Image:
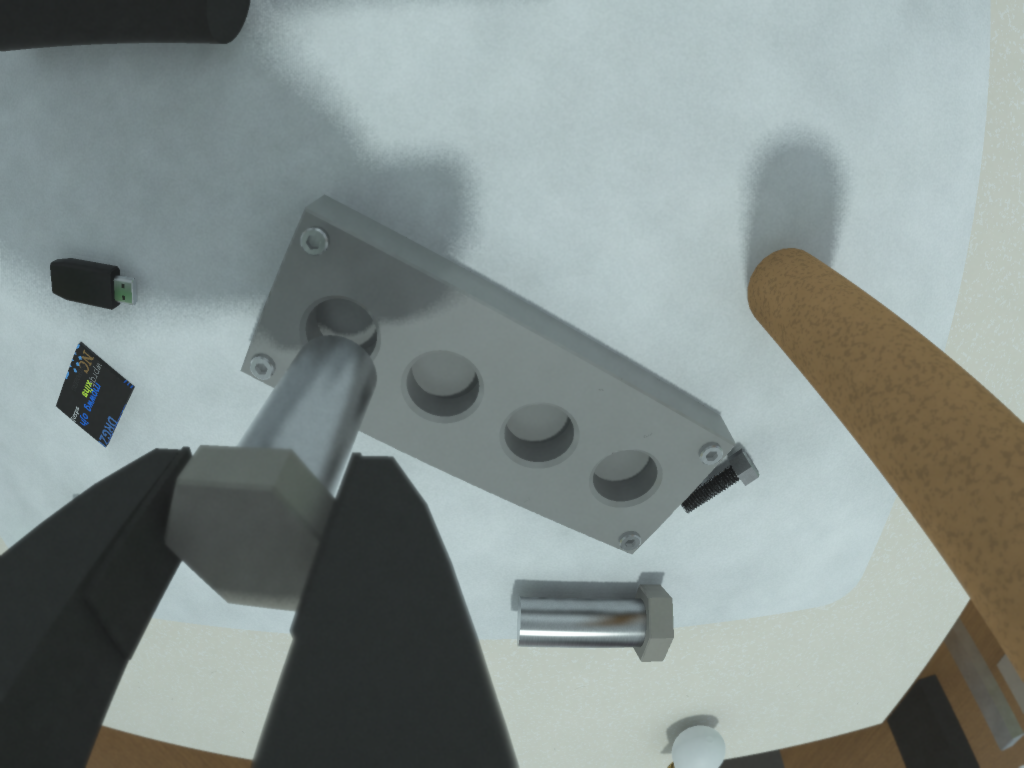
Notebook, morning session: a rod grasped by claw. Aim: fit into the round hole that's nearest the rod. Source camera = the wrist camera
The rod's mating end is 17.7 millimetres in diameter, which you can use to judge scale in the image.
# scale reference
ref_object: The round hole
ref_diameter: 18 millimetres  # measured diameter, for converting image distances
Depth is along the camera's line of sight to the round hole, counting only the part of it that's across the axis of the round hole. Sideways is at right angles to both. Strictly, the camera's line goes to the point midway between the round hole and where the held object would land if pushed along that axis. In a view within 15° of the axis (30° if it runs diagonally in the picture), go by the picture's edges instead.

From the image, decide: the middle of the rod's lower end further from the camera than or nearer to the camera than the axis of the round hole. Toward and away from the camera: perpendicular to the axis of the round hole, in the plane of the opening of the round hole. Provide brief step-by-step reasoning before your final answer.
Leading end at x=335, y=374, round hole at x=339, y=335
Gap along the axis ≈ 20.1 mm
Pushed straight in, it lands at x=357, y=333
Its miss has a component of 11.1 px nearer to the camera
Scale that way ≈ 3.71 px/mm
Offset = 11.1 / 3.71 = 3.0 mm
=> Nearer

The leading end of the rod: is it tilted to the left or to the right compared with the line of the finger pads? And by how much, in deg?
0°
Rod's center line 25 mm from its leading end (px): x=299, y=444
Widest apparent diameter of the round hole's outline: 74 px
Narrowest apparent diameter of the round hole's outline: 65 px
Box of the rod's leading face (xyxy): [295, 335, 376, 410]
